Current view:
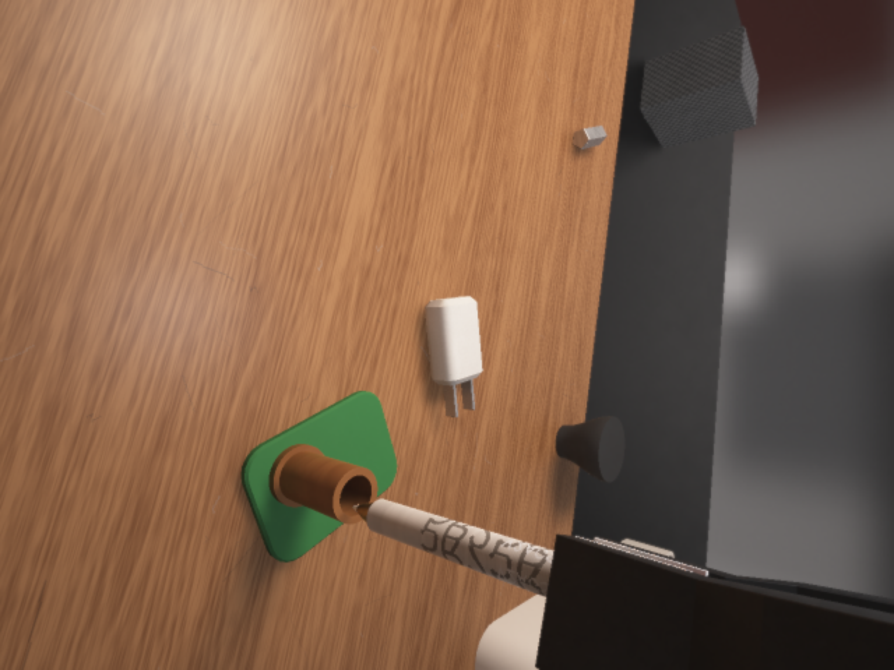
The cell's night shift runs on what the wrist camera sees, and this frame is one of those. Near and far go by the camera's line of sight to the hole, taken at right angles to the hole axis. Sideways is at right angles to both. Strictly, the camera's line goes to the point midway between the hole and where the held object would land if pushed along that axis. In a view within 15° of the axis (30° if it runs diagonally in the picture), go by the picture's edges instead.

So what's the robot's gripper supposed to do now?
Move the grasped object 3.2 mm toward the top of the picture and 1.5 mm further from the camera. Then guide it straight in.

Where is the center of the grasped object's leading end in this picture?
(354, 507)

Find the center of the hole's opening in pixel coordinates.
(356, 495)

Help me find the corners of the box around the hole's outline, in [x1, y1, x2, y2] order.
[339, 475, 371, 516]

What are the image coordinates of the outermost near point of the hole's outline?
(341, 489)

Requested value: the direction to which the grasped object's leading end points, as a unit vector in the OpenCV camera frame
[-0.75, 0.03, 0.66]

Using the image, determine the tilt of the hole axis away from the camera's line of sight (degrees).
41°

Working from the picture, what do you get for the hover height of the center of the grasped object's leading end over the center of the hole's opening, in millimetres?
2.7 mm

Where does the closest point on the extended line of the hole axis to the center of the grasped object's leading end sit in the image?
(361, 497)

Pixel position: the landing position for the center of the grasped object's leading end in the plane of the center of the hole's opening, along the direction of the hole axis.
(348, 504)
